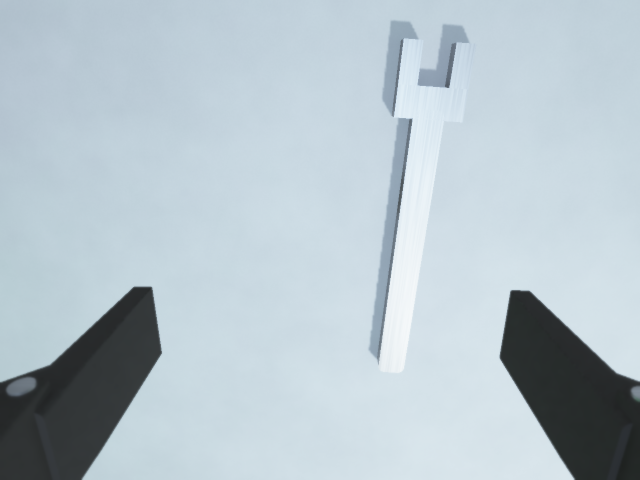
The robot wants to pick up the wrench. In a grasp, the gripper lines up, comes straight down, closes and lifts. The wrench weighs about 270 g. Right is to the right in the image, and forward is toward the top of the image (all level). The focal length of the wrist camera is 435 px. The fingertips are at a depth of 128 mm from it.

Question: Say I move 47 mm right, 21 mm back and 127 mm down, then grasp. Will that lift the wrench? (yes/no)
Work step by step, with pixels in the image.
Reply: Open fingertips: (323, 239) and (499, 241)
Their height above the table: 5 mm
Way in: clear.
The fingers overlap it by 4 mm from their tips.
Width at the pads: 17 mm
Once gripped, the pads press on it head-on.
Weight: about 270 g
Center of mass: (412, 211), 17 mm horizontally from the middle of where it's gripped
The pads can hold that.
Answer: yes
